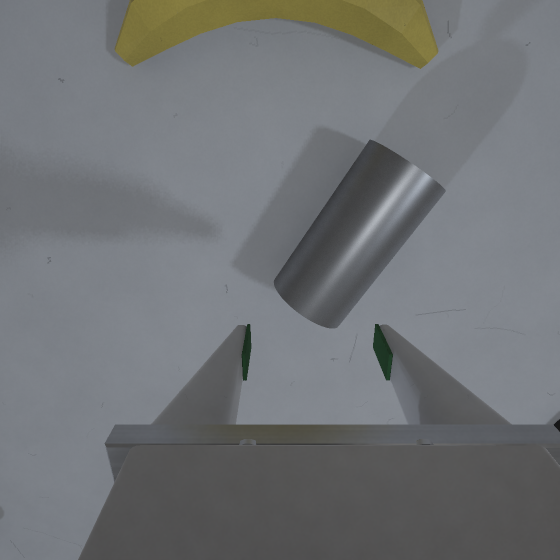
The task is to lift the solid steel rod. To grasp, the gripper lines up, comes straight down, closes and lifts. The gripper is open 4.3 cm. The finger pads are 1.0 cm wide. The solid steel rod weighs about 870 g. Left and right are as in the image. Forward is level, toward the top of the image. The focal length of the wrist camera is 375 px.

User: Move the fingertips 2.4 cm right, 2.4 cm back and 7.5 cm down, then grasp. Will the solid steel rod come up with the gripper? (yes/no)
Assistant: no

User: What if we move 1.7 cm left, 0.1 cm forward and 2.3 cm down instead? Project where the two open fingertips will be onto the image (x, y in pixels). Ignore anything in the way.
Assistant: (212, 304) and (318, 304)

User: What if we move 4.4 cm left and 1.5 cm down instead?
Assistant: (140, 315) and (251, 314)

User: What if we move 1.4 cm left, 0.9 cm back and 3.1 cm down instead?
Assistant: (225, 317) and (323, 316)

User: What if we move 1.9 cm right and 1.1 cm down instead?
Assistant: (304, 321) and (419, 321)

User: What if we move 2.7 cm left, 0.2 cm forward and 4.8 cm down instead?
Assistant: (200, 277) and (293, 277)

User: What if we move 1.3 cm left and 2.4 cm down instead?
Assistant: (223, 304) and (328, 304)

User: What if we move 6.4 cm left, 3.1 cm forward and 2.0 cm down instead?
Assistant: (79, 233) and (195, 232)

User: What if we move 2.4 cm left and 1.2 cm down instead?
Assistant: (190, 318) and (303, 318)
